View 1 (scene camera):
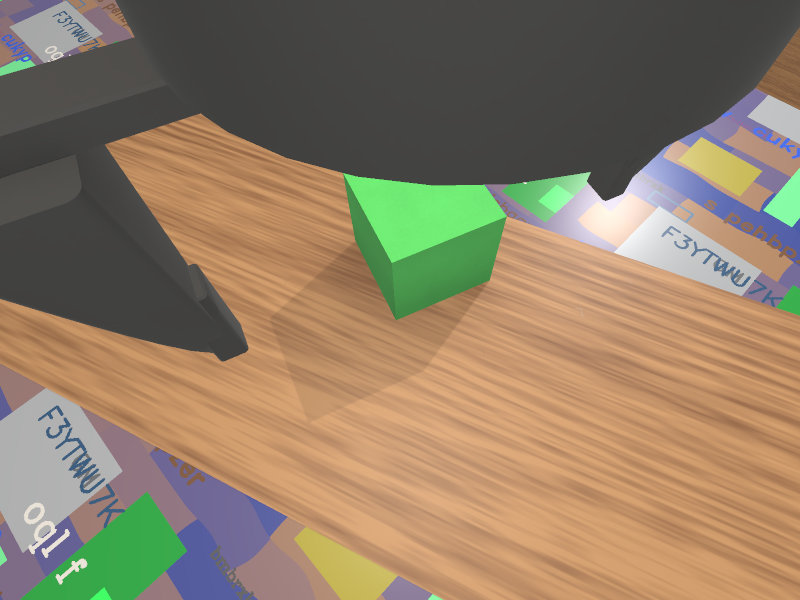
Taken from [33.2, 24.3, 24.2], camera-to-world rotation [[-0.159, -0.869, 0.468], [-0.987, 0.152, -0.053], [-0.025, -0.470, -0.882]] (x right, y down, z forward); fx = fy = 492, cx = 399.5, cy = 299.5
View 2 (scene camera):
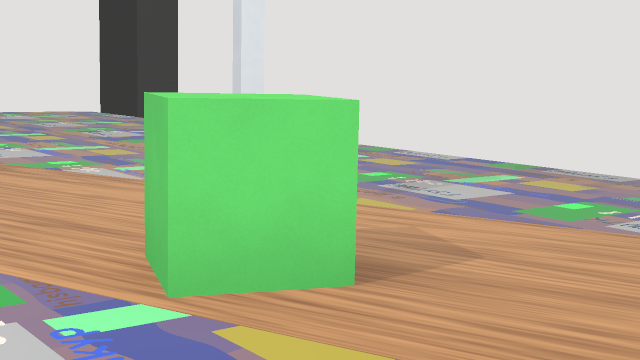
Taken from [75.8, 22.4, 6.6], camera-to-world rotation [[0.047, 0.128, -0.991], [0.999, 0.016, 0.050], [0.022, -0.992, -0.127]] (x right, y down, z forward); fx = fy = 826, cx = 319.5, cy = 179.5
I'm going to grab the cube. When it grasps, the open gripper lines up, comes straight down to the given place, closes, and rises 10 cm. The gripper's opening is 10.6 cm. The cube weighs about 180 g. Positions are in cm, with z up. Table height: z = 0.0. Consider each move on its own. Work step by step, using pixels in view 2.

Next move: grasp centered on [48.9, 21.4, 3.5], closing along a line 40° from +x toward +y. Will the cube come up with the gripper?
Open fingertips: [161, 155] and [362, 187]
Their height above the table: 3.5 cm
Way in: clear.
The fingers overlap it by 2.4 cm from their tips.
Width at the pads: 6.6 cm
Once gripped, the pads press on it about 20° from head-on.
Weight: about 180 g
Center of mass: [243, 183], 0.2 cm horizontally from the middle of where it's gripped
The pads can hold that.
Answer: Yes.

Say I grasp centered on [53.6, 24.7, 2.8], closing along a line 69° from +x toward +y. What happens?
Open fingertips: [187, 203] and [563, 231]
Their height above the table: 2.8 cm
Way in: a finger hits the cube at [182, 99].
Answer: A finger hits the cube on the way in.

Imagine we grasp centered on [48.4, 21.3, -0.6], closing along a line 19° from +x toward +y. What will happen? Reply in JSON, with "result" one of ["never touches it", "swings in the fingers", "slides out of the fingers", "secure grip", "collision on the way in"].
Open fingertips: [206, 254] and [295, 333]
Their height above the table: -0.6 cm
Way in: a finger hits the table at [289, 320].
Answer: {"result": "collision on the way in"}

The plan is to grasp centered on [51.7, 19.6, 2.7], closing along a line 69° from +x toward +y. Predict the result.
Open fingertips: [31, 193] and [358, 217]
Their height above the table: 2.7 cm
Way in: clear.
The fingers overlap it by 3.1 cm from their tips.
They meet a corner or a slope.
That's too steep for friction to hold.
Answer: It slips out as the fingers close.
